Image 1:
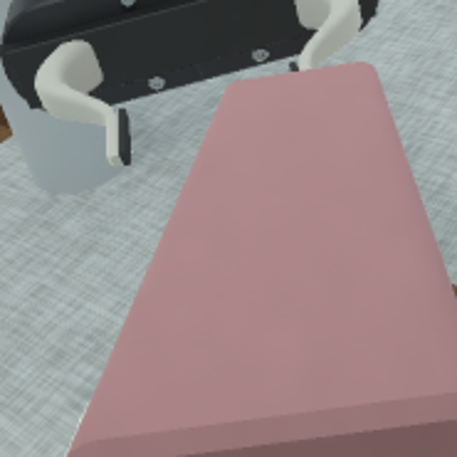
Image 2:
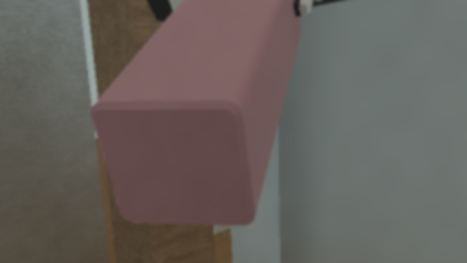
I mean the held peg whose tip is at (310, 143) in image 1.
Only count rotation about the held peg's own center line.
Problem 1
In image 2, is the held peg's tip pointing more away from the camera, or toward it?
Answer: toward

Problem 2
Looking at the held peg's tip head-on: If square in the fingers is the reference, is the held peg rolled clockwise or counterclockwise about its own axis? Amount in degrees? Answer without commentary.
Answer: clockwise, 9 degrees
